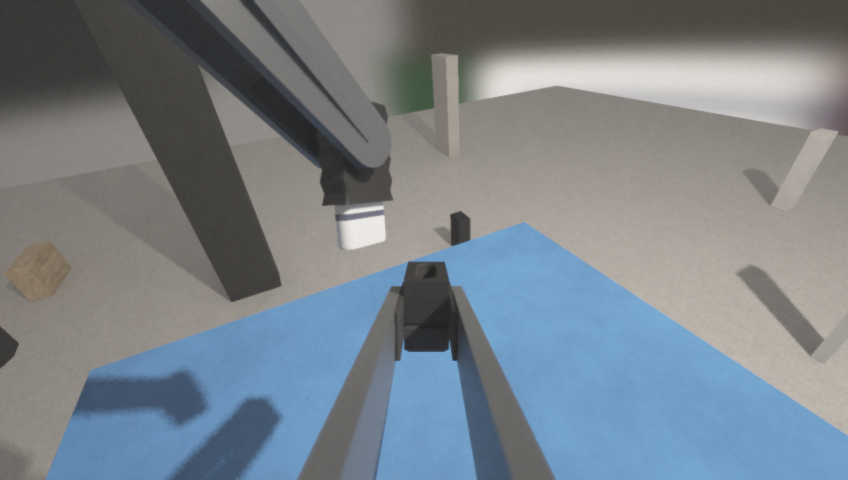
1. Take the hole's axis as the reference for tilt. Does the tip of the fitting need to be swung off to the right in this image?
No.

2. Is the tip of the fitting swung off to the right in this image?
Yes.

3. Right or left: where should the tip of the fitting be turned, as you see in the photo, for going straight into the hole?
left

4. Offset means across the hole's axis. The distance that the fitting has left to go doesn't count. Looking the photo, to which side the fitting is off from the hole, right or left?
Left

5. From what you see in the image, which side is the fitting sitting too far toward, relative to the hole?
The left

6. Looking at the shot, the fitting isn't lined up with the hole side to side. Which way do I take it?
Right

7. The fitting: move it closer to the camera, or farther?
Farther

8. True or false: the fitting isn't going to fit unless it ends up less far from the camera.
False

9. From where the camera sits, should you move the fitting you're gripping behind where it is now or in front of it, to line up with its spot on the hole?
Behind
